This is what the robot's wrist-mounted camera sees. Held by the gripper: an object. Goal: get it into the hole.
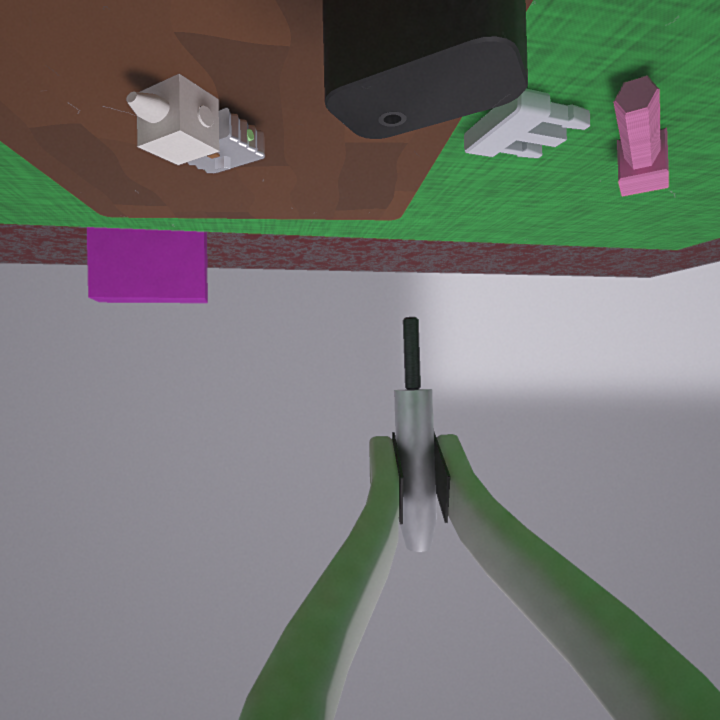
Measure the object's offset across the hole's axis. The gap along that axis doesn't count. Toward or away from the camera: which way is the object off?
Toward the camera
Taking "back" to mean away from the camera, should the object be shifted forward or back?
back
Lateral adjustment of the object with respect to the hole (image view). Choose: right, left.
Left
